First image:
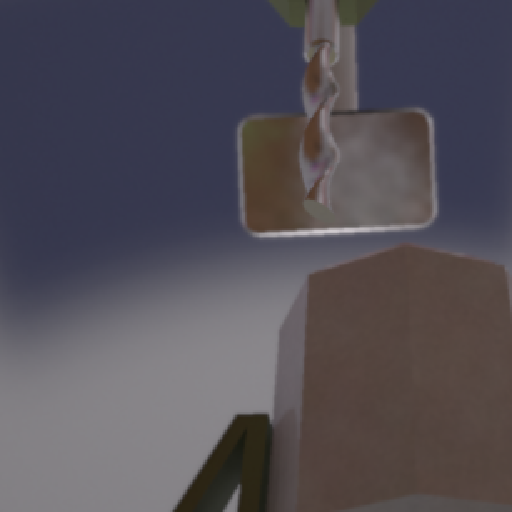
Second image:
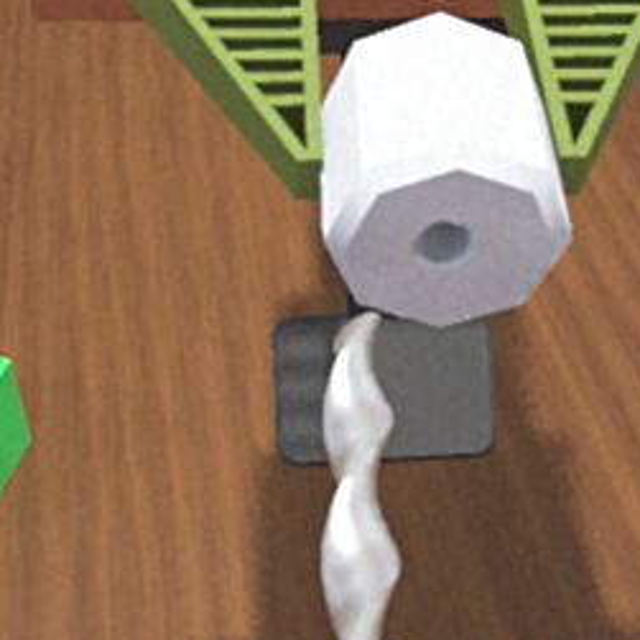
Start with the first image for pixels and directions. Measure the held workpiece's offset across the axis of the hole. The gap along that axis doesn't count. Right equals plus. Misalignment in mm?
-11.9 mm

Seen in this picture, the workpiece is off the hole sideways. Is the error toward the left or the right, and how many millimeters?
Toward the left, 11.9 mm

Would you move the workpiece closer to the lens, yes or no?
Yes

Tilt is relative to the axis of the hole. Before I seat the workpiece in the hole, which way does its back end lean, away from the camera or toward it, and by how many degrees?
Away from the camera, by 2.9 degrees.

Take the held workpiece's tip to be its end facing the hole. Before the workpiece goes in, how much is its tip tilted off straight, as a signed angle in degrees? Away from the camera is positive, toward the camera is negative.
-2.9°
